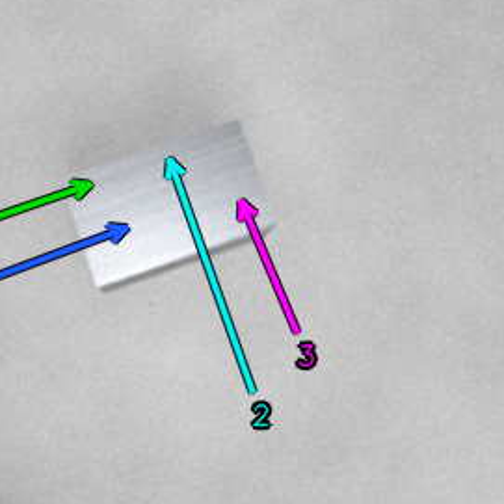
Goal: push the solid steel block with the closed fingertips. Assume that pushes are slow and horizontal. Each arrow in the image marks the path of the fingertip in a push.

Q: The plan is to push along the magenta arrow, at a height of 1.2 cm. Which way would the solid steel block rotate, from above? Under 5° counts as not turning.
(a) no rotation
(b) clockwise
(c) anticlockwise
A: c

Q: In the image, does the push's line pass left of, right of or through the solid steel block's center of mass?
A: Right of it

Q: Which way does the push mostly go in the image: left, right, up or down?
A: up
